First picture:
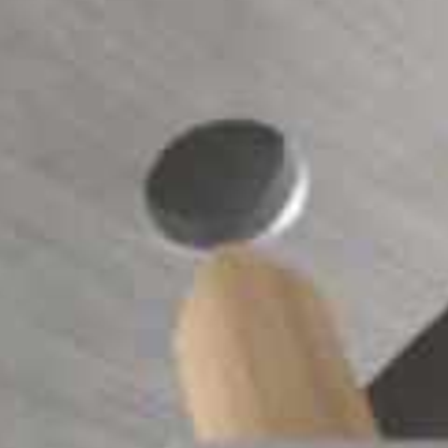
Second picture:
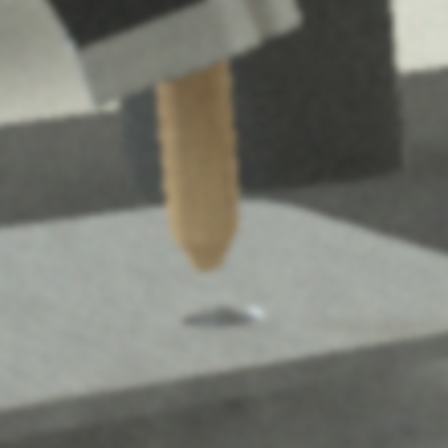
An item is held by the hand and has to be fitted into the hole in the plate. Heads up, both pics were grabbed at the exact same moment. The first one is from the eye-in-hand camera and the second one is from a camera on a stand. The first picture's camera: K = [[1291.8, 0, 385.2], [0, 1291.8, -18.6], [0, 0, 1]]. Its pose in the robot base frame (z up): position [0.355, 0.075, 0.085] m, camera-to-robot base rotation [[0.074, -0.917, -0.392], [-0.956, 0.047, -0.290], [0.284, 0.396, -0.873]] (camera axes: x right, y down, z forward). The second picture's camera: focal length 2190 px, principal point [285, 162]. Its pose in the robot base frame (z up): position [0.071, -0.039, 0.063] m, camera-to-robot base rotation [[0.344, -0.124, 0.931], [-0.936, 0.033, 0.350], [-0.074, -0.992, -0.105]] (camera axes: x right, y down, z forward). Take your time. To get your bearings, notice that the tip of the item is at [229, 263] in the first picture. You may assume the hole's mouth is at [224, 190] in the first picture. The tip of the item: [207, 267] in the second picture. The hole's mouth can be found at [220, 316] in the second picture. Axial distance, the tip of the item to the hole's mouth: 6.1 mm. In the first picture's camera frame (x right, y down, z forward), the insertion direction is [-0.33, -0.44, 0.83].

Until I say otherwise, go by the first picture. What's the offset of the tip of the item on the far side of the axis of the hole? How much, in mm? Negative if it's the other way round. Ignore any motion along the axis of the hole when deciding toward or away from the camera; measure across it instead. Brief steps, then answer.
The first picture: tip at [229, 263], hole at [224, 190]
The second picture: tip at [207, 267], hole at [220, 316]
Let g be the gap along the axis, d the offset away from the first picture's camera, and s the offset to the right in the first picture
s ≈ -1.3 mm
In the first picture it looks 3.9 mm out along the axis: 0.62 g + 0.79 d + 0.01 s = 3.9
In the second picture it looks 5.9 mm out along the axis: 0.97 g - 0.24 d - 0.01 s = 5.9
Solving: g = 6.1 mm, d = 0.2 mm
Final answer: +0.2
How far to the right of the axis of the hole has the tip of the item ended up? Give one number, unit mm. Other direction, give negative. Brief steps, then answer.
Tip at [229, 263], hole at [224, 190]
Gap along the axis ≈ 6.1 mm
Pushed straight in, it lands at [206, 201]
Its miss has a component of 21.6 px left
Scale that way ≈ 16.54 px/mm
Offset = 21.6 / 16.54 = 1.3 mm
Final answer: -1.3
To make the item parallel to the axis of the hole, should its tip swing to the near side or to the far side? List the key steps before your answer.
If it were straight, the item would be seen about 41° from end-on
It's seen about 47° from end-on
Its rear end leans 47 - 41 = 6° to the far side, so its tip points to the near side
Final answer: Far side
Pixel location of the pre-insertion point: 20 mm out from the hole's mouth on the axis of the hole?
[320, 426]
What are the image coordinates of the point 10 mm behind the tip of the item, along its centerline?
[275, 398]
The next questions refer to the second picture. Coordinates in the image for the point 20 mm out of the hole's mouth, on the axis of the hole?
[213, 153]
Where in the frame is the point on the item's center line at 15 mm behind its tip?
[198, 147]
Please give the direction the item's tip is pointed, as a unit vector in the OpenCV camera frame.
[0.06, 0.96, 0.27]
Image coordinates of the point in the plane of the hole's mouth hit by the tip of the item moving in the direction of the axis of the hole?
[210, 317]
